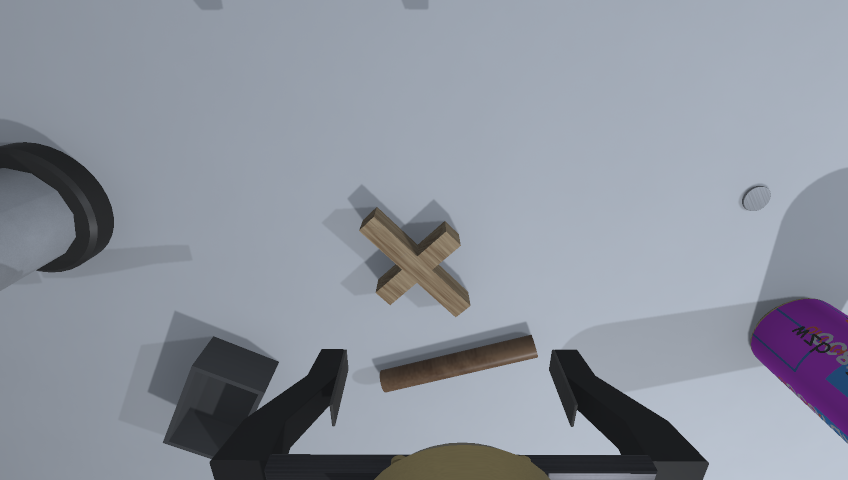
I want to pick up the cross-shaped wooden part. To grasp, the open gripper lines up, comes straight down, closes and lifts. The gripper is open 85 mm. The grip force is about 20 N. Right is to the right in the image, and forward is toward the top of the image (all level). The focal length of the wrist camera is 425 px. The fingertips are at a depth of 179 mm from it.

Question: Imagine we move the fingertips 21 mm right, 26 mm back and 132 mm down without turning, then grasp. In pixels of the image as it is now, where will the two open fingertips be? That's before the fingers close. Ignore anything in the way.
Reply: [408, 266] and [525, 266]

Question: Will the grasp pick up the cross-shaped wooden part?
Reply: No.

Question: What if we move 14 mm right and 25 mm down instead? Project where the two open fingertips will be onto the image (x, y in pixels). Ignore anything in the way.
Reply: [385, 324] and [565, 324]

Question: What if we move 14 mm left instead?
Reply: [314, 359] and [516, 359]

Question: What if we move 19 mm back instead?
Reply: [351, 393] and [544, 394]

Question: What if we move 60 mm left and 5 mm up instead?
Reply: [198, 367] and [406, 368]

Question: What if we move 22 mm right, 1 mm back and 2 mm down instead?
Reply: [401, 357] and [601, 358]

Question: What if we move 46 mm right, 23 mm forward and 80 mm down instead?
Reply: [449, 233] and [599, 233]

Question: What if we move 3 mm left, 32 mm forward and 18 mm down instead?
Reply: [343, 271] and [541, 271]

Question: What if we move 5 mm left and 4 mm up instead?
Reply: [334, 366] and [541, 366]
